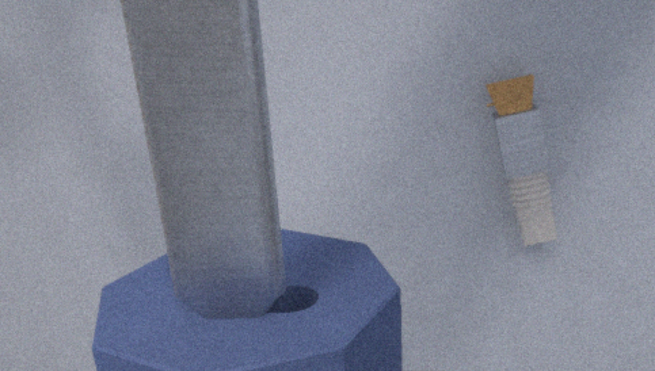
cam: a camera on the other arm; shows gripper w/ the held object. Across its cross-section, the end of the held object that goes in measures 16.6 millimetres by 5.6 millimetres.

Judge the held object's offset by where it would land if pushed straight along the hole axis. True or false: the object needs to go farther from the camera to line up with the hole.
True
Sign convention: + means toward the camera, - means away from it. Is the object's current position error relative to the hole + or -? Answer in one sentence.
The error is +.
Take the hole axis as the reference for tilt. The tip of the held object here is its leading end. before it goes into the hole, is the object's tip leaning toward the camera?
no
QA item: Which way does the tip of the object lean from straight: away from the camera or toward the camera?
The tip leans 3° away from the camera.
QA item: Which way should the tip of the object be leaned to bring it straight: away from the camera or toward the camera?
The tip should be leaned 3° toward the camera.
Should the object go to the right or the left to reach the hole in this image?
The right
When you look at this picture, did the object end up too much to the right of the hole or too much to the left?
left
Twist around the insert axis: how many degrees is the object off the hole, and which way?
2°, counterclockwise
